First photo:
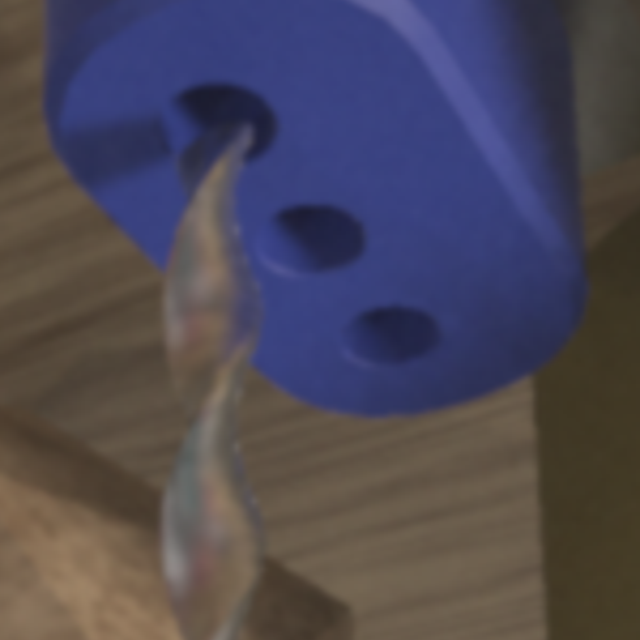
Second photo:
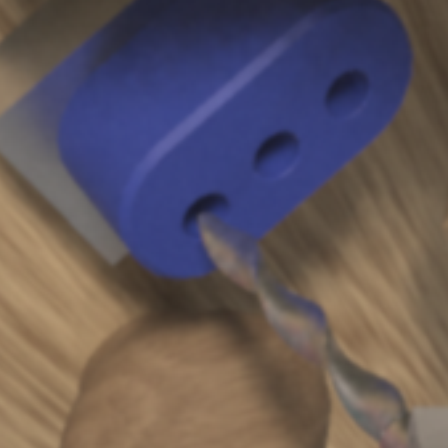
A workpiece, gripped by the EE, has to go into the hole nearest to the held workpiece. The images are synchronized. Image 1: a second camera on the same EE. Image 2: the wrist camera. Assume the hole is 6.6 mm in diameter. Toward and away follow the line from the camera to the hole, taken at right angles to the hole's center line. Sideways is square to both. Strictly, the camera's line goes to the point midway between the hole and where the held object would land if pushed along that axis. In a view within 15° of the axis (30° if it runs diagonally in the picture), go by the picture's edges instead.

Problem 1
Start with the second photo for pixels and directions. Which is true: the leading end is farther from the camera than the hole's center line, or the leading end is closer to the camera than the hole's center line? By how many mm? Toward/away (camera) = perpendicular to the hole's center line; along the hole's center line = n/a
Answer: 0.1 mm farther
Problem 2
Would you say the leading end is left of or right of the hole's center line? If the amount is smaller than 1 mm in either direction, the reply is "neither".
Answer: neither
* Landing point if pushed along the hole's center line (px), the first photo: (213, 127)
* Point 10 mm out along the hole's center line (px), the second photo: (248, 262)
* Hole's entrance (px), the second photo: (207, 216)
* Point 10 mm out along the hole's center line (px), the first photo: (217, 279)
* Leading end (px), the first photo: (213, 148)
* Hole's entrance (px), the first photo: (217, 128)
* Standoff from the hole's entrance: 1.4 mm
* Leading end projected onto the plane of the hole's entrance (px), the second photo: (206, 218)
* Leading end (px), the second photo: (212, 224)
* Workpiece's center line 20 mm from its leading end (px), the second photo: (300, 321)
